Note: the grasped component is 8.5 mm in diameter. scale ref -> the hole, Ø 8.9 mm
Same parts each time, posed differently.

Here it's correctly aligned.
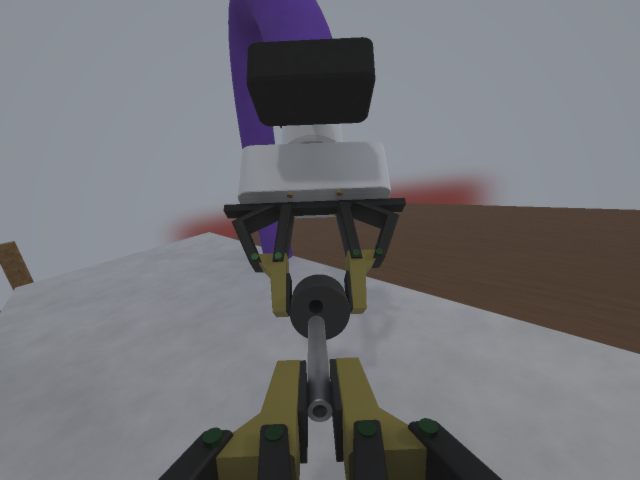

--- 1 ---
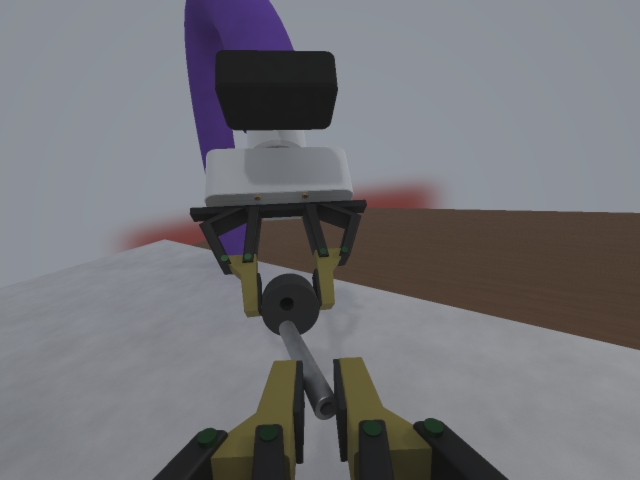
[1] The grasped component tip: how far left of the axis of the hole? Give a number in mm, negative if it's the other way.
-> 2
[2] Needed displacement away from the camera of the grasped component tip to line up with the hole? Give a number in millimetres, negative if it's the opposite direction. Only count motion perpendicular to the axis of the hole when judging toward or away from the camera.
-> -1
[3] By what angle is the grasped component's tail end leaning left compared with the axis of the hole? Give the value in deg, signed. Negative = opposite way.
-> -9.1
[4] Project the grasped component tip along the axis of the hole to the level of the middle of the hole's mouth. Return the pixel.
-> (284, 306)

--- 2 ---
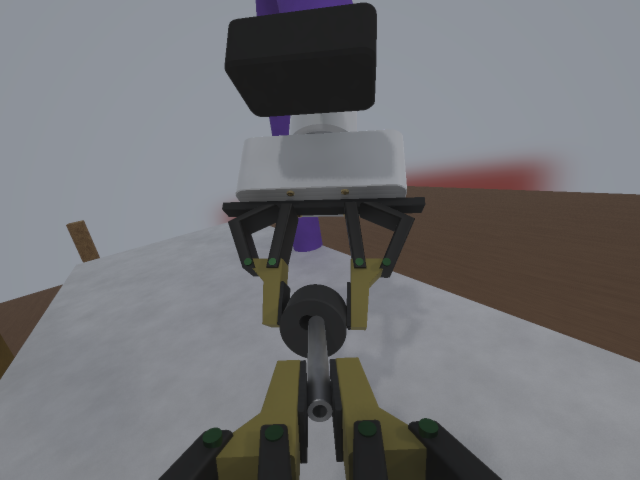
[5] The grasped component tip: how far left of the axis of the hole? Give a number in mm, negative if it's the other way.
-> -4
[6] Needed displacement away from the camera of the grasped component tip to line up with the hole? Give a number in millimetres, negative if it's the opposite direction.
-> 2
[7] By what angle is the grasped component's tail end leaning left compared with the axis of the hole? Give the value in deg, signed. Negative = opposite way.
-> -7.2
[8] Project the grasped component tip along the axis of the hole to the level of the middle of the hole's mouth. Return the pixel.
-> (316, 322)
